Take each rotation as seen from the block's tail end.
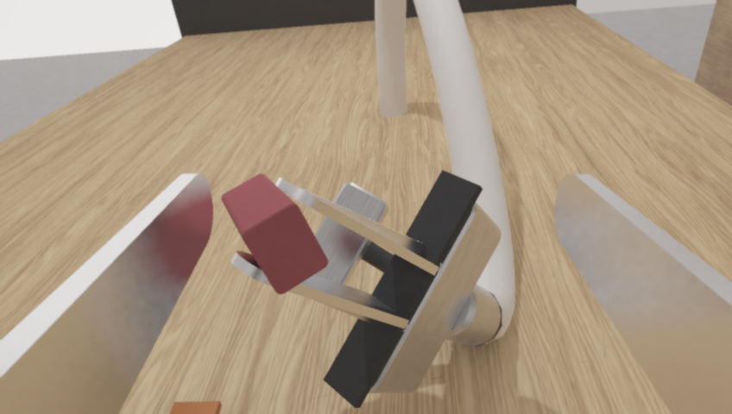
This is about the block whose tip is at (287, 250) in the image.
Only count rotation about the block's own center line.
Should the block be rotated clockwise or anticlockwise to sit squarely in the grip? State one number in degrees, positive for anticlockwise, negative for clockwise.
-30.0

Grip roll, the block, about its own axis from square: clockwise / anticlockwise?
anticlockwise
